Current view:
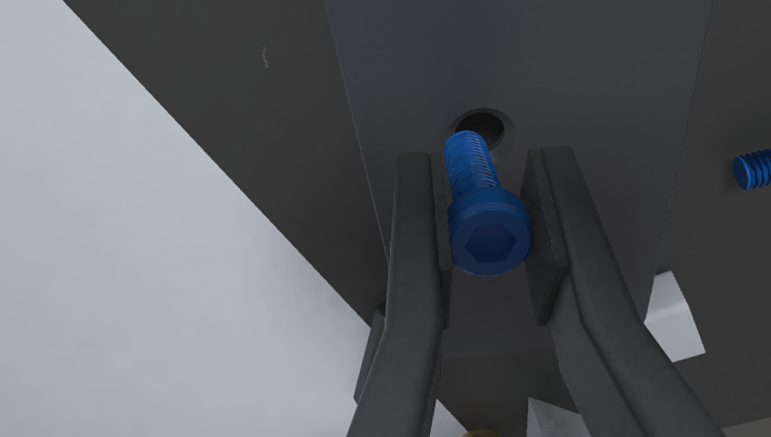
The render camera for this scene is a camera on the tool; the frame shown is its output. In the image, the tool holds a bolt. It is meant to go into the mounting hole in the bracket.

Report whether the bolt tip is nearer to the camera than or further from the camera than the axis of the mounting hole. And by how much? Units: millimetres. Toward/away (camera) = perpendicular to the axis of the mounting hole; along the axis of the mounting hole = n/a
further, 0.4 mm
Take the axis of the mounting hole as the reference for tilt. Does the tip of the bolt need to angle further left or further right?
Further right
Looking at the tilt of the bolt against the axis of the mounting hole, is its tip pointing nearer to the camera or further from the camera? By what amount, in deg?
further, 11°
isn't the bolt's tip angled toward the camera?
no
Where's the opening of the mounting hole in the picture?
x=480, y=138
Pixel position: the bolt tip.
x=465, y=149
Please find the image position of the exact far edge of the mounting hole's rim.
x=484, y=158
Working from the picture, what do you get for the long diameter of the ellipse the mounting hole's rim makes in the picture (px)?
51 px
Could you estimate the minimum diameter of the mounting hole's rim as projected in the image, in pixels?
41 px
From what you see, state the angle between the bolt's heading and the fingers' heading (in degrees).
19°
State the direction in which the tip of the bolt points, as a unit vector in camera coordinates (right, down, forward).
[0.00, -0.52, 0.86]
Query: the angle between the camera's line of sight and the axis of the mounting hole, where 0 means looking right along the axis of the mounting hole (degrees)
36°
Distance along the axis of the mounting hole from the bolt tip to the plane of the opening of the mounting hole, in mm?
1.8 mm
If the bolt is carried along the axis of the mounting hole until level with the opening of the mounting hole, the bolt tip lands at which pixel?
x=463, y=143
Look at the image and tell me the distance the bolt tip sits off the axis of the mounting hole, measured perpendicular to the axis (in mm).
3.2 mm
